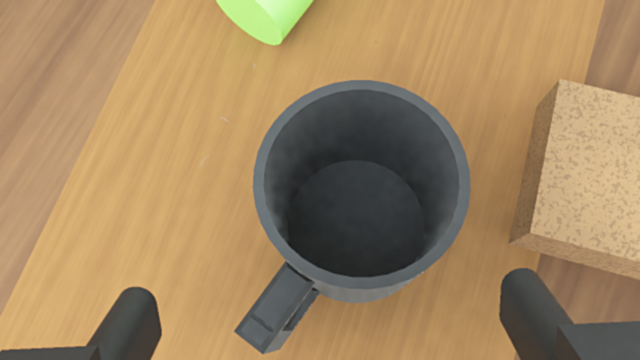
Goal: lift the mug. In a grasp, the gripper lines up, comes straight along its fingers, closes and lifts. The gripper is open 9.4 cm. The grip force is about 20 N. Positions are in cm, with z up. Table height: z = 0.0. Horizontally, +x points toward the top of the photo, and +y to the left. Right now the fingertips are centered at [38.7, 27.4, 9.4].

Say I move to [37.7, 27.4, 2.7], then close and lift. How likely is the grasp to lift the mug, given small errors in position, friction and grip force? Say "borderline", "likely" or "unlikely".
borderline
